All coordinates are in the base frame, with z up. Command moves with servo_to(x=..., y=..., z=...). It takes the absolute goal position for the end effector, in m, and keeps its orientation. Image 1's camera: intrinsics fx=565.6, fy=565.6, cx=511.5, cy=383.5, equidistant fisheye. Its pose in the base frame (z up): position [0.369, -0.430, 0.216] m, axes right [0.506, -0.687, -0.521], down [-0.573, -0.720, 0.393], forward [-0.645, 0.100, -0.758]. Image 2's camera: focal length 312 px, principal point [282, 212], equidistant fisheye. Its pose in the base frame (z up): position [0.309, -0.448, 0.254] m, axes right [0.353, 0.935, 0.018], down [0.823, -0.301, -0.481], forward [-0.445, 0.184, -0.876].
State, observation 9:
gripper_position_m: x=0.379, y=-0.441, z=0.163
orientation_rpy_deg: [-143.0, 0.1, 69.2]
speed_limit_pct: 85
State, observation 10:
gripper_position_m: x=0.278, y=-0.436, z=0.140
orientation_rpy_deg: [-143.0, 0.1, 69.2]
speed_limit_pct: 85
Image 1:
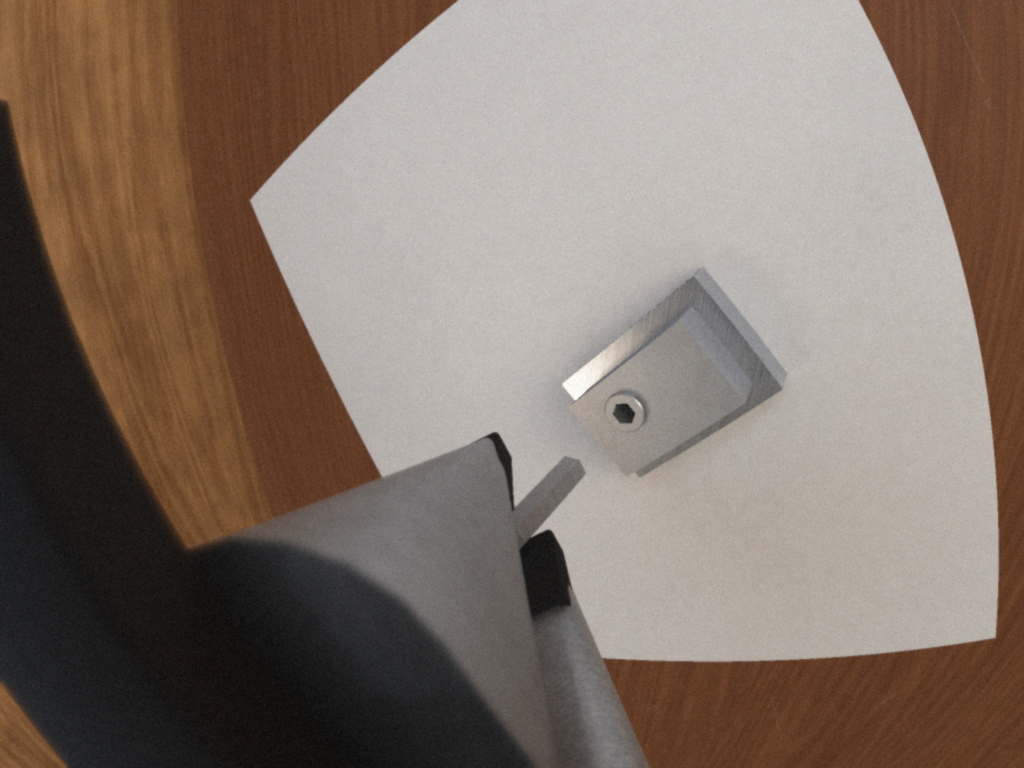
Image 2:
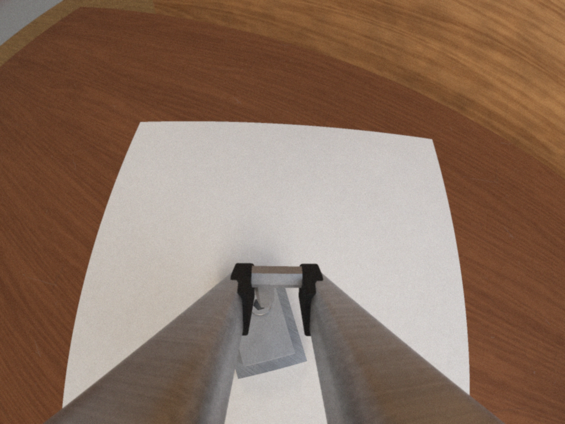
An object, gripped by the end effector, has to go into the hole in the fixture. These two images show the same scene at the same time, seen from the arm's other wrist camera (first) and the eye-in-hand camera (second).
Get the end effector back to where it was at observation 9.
servo_to(x=0.379, y=-0.441, z=0.163)
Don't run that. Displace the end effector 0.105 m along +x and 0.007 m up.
servo_to(x=0.383, y=-0.436, z=0.147)
